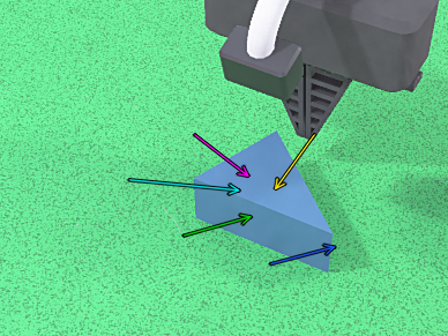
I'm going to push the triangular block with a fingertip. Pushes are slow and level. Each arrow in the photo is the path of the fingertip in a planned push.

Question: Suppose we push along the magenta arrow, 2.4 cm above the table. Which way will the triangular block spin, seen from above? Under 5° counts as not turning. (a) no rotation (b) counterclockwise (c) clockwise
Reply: a
